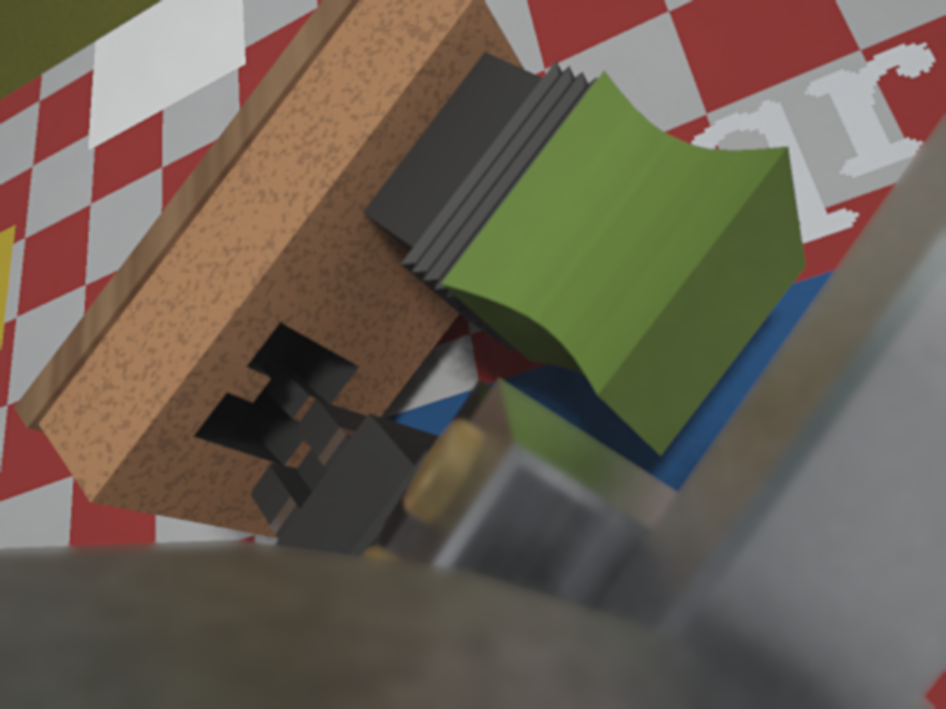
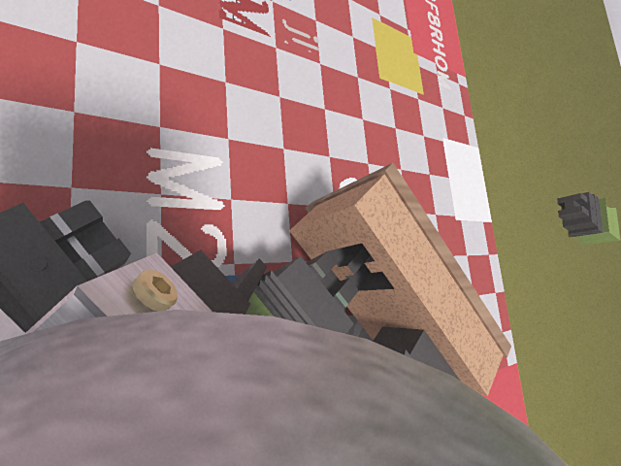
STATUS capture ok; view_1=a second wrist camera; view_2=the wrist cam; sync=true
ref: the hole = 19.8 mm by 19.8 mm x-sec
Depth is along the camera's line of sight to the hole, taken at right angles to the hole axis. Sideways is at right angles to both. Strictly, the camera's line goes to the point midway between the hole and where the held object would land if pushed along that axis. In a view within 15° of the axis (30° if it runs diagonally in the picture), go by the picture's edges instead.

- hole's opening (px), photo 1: (282, 399)
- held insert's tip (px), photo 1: (324, 454)
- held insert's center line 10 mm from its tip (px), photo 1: (357, 497)
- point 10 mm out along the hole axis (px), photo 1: (320, 437)
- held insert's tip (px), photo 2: (329, 275)
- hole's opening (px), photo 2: (359, 269)
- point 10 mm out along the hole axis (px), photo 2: (343, 288)
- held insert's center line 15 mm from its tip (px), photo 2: (304, 303)
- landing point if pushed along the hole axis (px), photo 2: (340, 264)
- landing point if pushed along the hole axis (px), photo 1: (300, 430)

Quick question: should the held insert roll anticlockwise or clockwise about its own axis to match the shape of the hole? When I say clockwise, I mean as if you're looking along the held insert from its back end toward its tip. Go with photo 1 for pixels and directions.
clockwise

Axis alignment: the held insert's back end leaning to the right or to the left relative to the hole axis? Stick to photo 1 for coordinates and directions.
left

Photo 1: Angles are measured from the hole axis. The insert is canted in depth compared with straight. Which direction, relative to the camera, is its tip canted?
Away from the camera

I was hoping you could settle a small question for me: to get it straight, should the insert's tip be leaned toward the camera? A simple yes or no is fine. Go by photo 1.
Yes

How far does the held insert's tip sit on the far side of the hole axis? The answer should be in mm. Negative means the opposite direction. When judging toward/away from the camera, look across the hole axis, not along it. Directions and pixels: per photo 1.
8

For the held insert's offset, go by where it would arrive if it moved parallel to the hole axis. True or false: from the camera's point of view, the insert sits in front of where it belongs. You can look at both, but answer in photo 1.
False
